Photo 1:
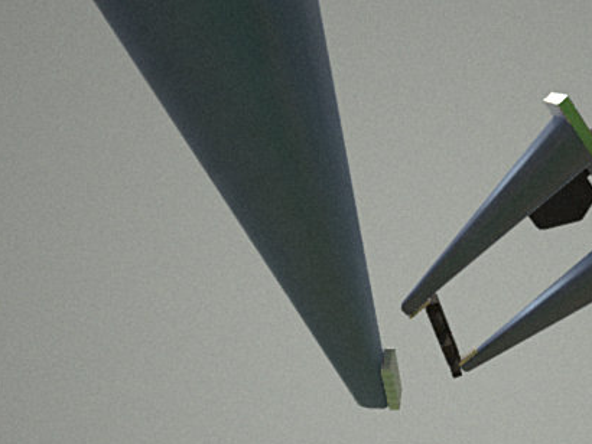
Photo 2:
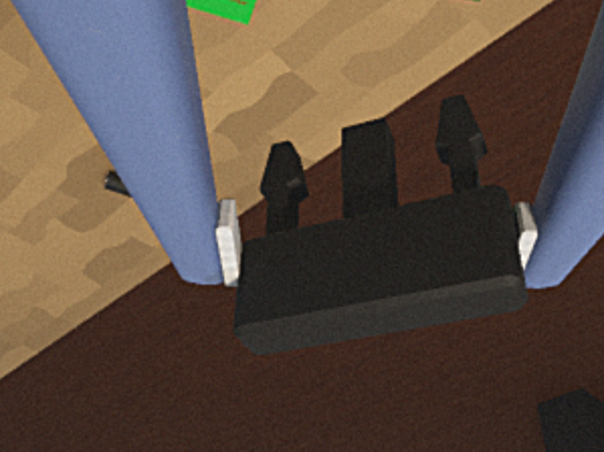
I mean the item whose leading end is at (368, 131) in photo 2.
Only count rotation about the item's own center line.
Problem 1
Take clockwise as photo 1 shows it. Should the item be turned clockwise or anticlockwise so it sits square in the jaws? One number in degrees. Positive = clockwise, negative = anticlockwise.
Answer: -21
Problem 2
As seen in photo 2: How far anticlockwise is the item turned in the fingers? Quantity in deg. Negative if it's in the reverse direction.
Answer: 21
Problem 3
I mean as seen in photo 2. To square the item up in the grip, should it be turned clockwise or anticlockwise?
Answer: Clockwise
